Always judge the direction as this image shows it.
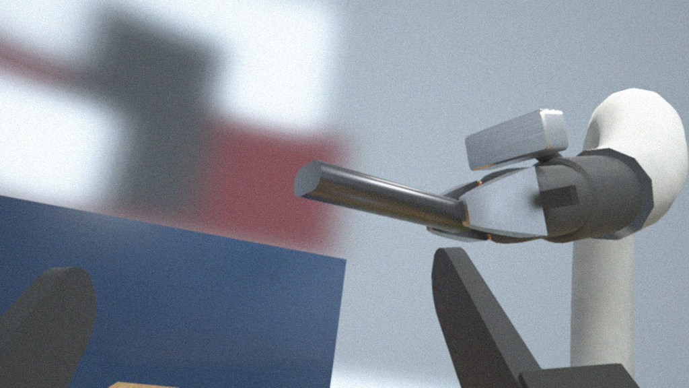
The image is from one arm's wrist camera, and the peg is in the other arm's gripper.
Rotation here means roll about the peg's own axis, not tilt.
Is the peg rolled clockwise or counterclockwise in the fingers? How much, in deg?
5° counterclockwise

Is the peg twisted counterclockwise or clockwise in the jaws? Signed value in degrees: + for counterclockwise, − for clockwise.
5
